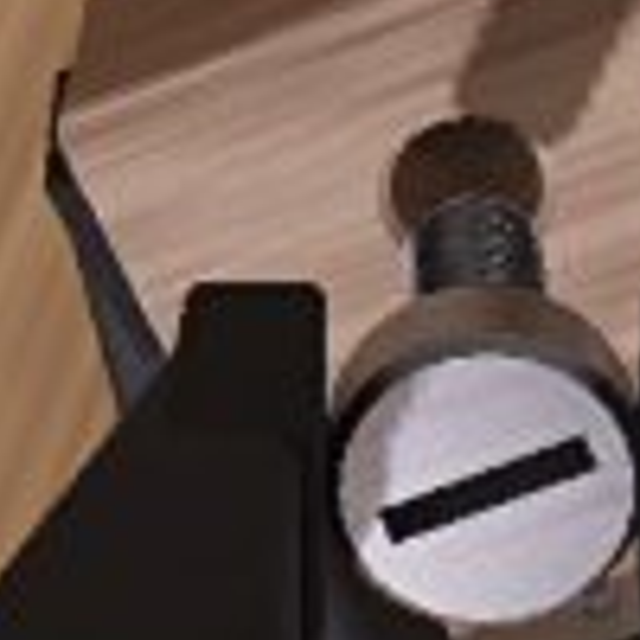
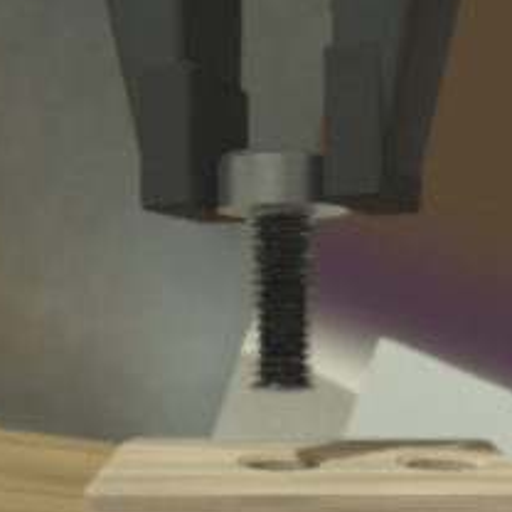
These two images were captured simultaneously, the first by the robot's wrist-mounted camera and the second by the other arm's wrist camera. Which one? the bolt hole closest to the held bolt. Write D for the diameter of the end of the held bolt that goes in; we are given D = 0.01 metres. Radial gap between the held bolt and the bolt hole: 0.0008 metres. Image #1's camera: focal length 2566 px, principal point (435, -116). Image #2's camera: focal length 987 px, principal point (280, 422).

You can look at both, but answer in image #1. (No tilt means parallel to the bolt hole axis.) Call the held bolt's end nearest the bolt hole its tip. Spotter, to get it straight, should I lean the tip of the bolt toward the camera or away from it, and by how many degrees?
Toward the camera, 4.4°
